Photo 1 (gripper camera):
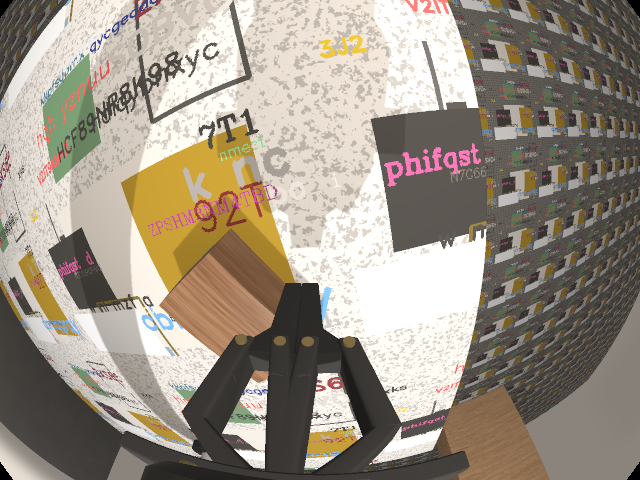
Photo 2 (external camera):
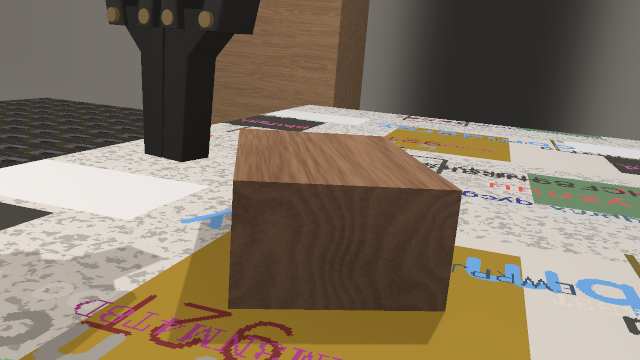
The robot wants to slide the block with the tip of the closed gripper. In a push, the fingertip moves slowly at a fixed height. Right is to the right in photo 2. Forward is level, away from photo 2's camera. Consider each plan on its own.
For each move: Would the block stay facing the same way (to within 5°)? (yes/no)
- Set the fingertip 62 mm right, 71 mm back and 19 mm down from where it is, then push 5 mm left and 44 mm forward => yes
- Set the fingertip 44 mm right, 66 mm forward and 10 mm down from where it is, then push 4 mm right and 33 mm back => yes
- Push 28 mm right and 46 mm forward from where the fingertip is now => no
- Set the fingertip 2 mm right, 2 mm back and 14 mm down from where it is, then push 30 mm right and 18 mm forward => no
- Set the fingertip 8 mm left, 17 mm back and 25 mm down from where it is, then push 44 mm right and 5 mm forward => no
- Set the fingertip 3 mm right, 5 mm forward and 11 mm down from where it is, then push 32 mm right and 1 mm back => yes
